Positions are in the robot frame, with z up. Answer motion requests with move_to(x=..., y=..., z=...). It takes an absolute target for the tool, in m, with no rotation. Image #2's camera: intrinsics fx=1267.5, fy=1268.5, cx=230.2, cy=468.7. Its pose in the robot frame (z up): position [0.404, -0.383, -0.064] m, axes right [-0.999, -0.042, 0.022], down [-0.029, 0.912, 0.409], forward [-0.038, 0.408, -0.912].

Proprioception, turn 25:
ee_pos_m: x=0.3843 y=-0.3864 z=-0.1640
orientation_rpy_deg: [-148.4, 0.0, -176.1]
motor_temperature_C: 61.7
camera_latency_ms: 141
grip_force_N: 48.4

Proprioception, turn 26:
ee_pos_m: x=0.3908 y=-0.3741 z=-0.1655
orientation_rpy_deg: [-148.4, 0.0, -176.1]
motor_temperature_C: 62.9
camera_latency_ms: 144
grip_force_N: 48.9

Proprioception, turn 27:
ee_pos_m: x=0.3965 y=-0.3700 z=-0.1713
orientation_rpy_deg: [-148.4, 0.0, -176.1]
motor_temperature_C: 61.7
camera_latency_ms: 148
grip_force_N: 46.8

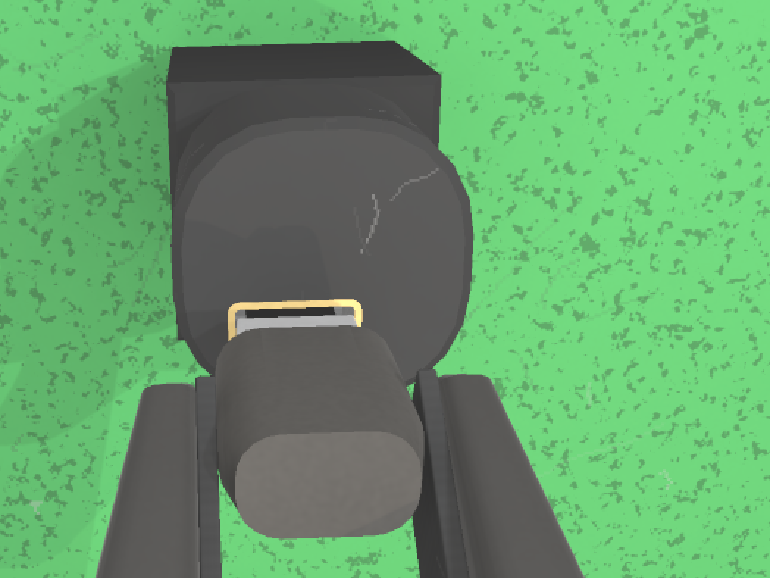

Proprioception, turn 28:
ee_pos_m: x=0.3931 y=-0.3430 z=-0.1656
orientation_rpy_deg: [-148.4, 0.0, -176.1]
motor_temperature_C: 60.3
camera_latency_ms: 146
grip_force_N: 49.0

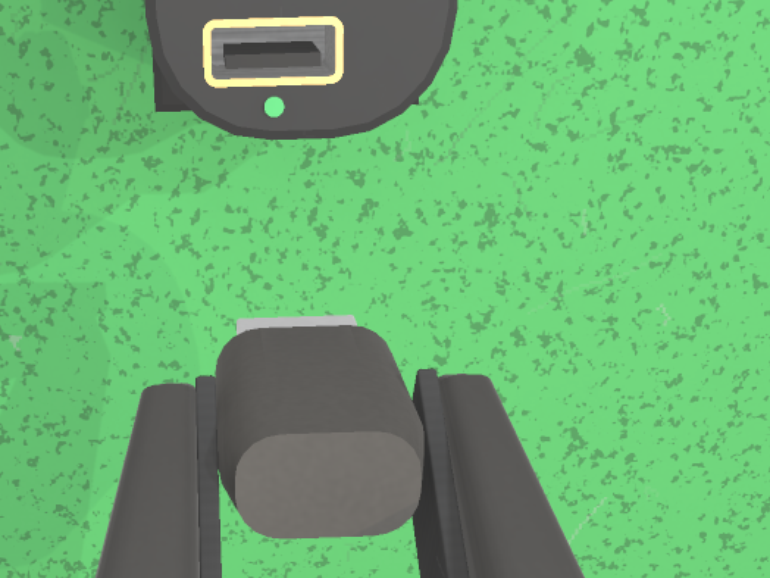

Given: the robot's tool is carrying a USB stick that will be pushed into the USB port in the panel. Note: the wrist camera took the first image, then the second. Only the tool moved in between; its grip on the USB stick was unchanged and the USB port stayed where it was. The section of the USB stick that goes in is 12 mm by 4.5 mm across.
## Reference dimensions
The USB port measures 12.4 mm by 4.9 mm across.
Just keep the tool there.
move_to(x=0.3931, y=-0.3430, z=-0.1656)
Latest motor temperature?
60.3 C
